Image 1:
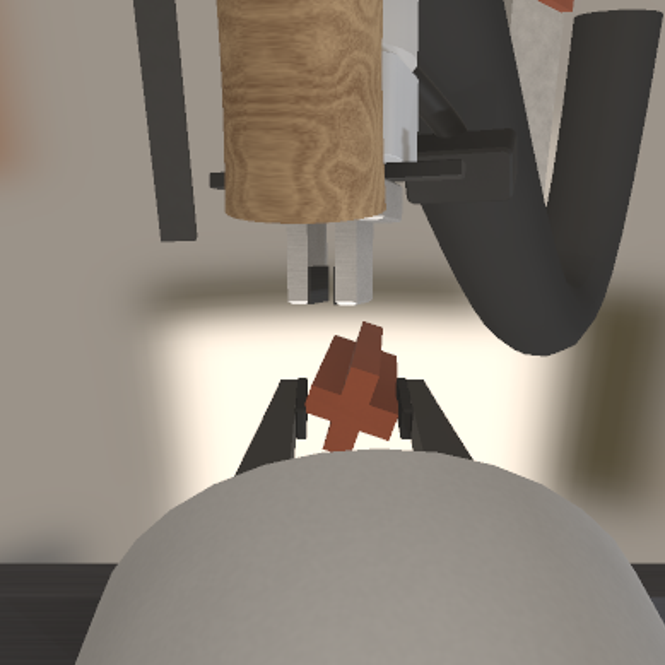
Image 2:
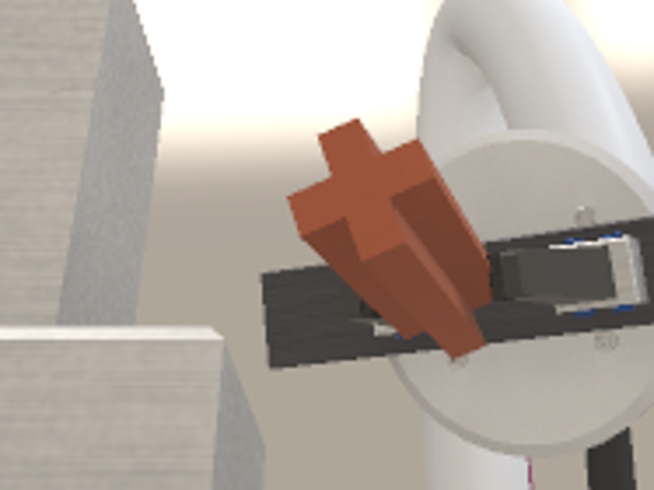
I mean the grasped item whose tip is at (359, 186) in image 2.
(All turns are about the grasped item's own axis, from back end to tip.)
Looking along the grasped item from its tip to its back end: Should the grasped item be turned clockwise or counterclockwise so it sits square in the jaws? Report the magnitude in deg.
clockwise, 18°
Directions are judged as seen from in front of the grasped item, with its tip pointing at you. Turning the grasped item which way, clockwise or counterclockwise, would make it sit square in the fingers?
clockwise
